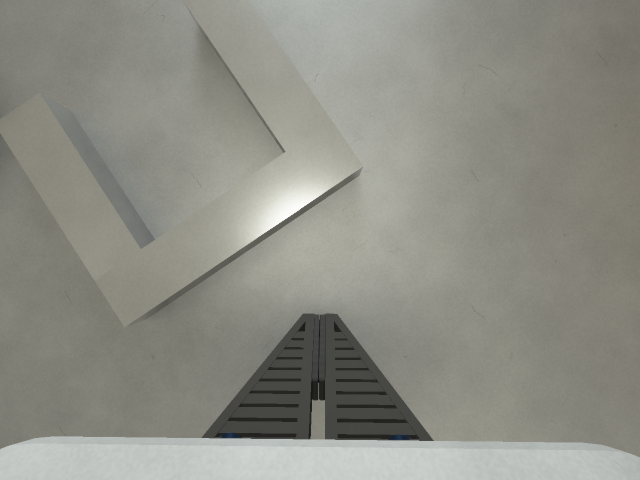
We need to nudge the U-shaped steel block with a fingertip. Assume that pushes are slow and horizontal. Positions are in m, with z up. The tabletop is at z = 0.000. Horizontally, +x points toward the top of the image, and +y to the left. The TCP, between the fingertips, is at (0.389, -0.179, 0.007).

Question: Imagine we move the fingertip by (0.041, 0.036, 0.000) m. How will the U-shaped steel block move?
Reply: It slides along with almost no turn.
